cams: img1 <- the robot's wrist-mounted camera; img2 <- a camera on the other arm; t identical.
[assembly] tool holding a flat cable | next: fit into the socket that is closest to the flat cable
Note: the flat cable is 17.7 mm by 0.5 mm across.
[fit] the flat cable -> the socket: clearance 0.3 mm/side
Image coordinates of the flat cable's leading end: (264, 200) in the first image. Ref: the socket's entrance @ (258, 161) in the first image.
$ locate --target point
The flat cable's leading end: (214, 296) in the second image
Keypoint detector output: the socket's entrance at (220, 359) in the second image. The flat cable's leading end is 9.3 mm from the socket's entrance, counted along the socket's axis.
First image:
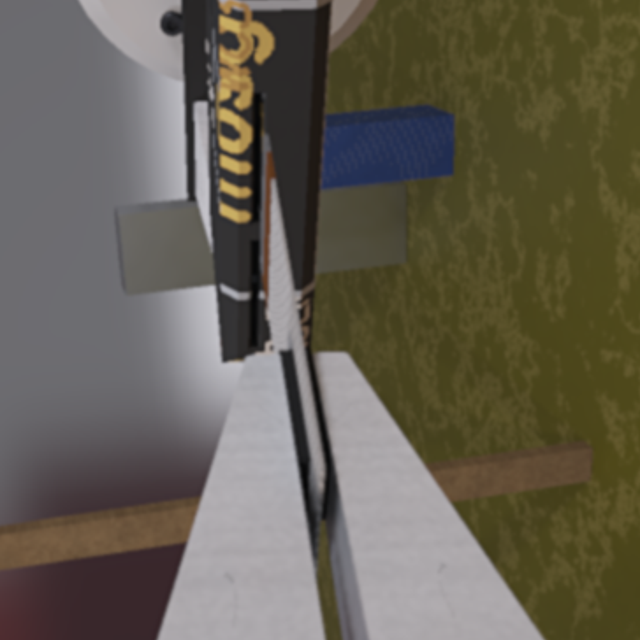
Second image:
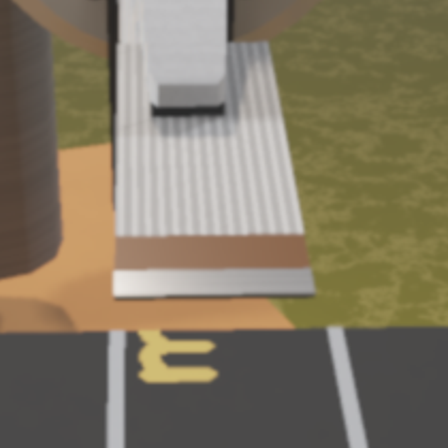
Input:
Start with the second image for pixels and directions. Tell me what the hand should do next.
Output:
It's lined up and straight, so push it straight in.
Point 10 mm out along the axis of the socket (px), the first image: (264, 203)
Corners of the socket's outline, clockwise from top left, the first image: (254, 94), (264, 93), (261, 223), (252, 223)
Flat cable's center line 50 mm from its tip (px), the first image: (312, 514)
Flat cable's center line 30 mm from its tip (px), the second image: (200, 136)
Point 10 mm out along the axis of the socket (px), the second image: (214, 292)
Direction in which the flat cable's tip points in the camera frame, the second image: [0.02, 0.66, -0.75]
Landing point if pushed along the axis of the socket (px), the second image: (220, 359)
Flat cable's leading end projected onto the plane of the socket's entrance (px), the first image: (258, 161)
